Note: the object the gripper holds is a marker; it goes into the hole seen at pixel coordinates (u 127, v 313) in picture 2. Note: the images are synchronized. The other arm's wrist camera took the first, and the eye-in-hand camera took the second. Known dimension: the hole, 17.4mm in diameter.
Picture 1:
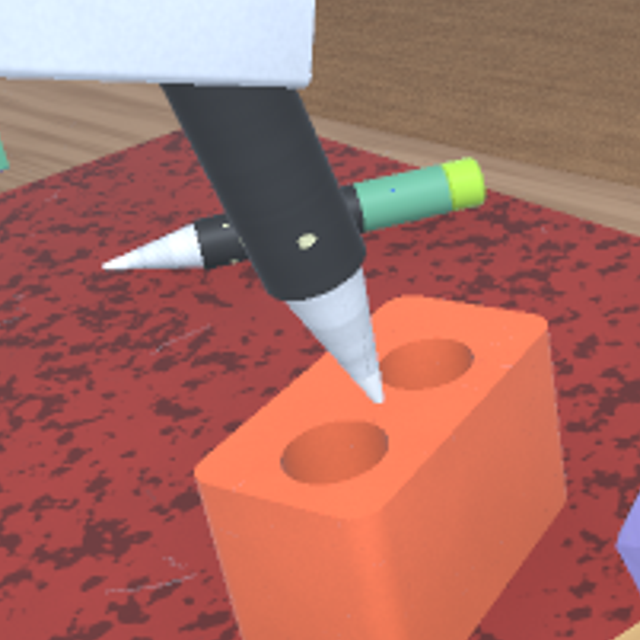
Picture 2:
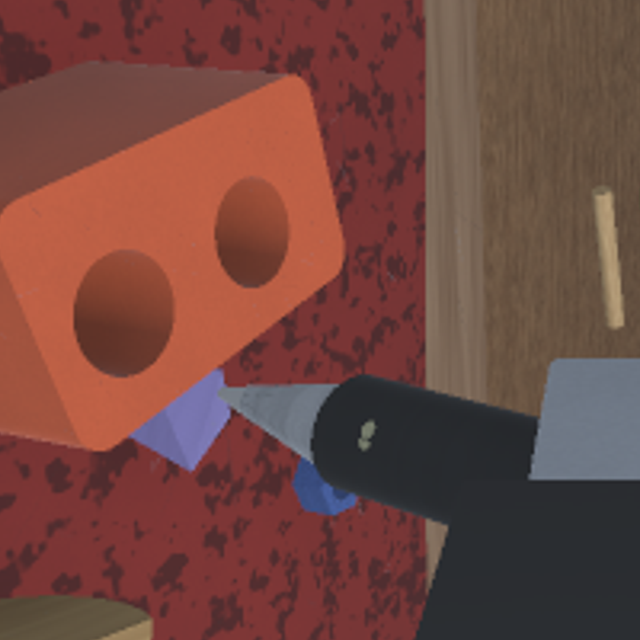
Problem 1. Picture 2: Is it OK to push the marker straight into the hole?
No. Swing the marker's rear end 4° up in the image and 13° farther from the camera, pivoting on its leading end. Move the marker 8.7 mm up in the image and 6.4 mm closer to the camera. Then slide it straight in.
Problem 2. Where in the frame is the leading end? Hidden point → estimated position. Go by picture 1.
[379, 400]
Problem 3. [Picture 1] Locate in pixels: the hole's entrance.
[335, 451]
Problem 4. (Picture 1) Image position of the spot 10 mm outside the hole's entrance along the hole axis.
[323, 398]
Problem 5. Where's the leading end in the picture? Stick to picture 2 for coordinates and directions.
[222, 392]
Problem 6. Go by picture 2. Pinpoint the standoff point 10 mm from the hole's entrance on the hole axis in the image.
[188, 322]
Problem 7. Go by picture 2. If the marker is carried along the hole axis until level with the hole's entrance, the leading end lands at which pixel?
[151, 381]
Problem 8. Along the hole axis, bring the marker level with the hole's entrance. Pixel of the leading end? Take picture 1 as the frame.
[391, 463]
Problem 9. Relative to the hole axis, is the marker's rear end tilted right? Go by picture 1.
no
